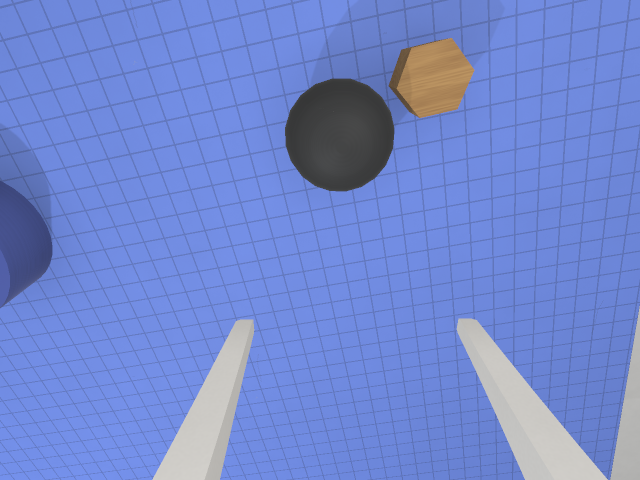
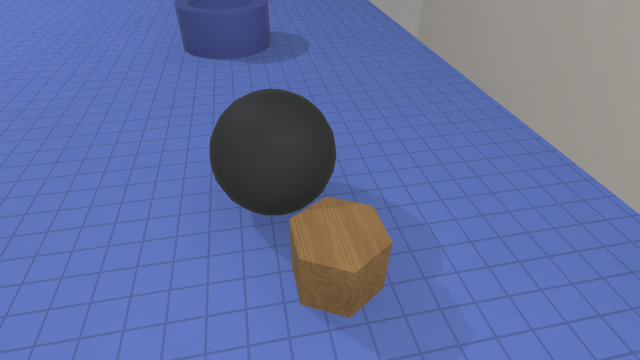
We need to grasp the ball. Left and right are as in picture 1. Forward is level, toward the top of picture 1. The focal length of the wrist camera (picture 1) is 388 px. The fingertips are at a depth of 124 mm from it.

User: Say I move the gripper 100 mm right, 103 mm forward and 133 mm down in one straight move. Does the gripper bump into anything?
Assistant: No

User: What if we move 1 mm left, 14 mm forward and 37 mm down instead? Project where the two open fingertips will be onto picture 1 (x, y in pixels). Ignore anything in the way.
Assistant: (264, 236) and (430, 235)

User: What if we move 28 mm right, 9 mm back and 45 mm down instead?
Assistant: (335, 277) and (486, 276)

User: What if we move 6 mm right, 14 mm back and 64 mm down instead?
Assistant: (288, 267) and (422, 267)

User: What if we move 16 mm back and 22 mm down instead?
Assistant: (265, 322) and (433, 322)
